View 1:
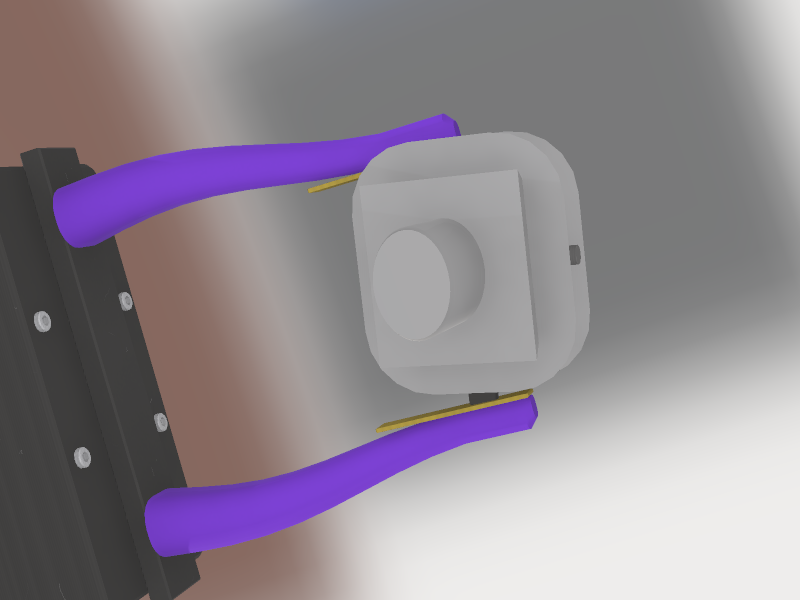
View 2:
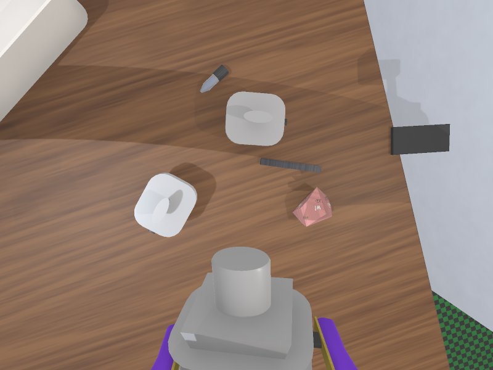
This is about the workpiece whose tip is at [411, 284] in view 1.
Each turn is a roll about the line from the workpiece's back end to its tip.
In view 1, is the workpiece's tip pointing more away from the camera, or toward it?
Toward
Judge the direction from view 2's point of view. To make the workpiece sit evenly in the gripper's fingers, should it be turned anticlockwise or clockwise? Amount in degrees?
10 deg anticlockwise
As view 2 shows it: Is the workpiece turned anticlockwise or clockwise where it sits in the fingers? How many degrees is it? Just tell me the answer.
10 deg clockwise
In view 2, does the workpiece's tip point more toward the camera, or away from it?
Toward
